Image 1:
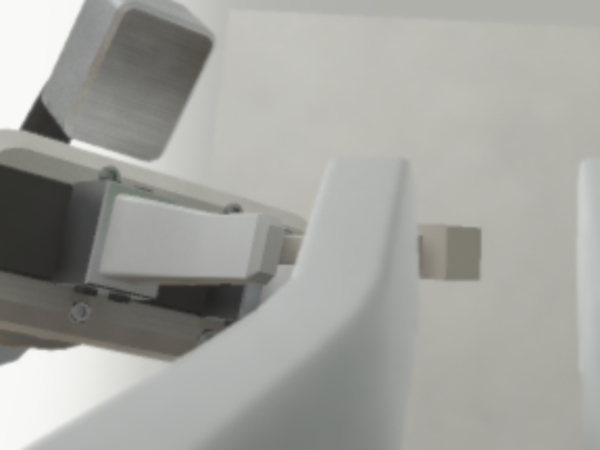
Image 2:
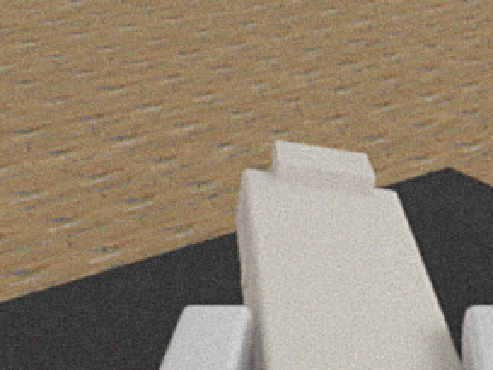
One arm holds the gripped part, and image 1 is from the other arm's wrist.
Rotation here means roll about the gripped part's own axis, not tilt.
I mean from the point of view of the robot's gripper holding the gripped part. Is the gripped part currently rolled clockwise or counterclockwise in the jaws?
clockwise

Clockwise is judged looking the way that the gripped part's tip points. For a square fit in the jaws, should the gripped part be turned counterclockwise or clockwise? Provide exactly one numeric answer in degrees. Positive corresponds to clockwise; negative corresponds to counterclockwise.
-12

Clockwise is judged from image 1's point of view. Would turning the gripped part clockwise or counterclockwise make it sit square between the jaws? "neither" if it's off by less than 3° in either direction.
clockwise

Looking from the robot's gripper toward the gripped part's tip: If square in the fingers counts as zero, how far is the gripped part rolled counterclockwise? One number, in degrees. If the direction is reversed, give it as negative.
-12

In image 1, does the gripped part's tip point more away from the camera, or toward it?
toward
